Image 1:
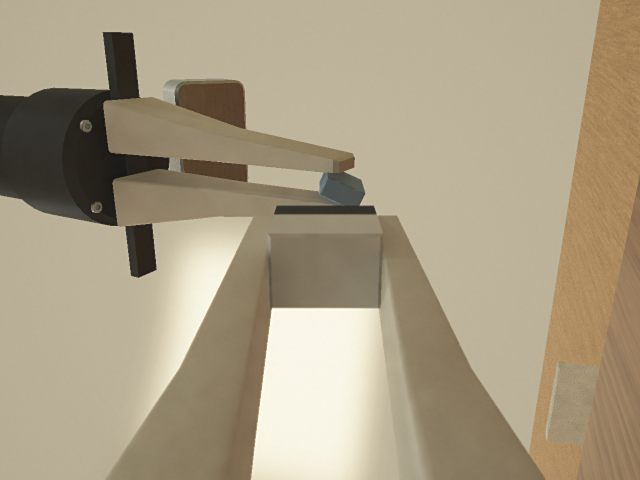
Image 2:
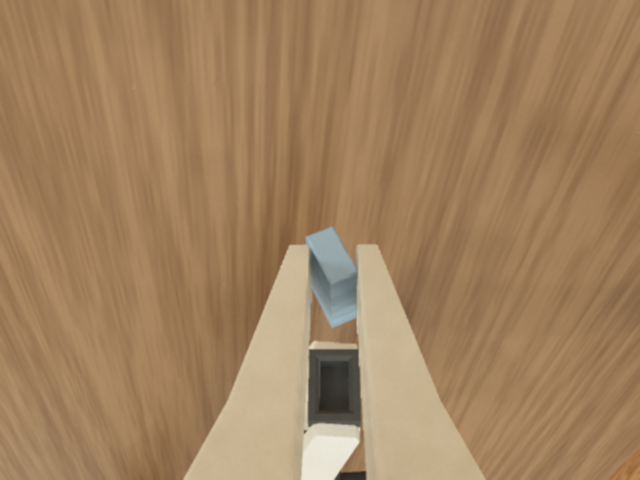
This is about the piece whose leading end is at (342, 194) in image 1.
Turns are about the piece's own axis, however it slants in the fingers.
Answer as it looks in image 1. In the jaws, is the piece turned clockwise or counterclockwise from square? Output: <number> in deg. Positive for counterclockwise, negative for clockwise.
-25

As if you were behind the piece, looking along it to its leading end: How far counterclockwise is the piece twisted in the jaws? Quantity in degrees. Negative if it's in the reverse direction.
25

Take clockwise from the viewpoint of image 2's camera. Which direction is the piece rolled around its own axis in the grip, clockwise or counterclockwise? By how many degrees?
25° counterclockwise
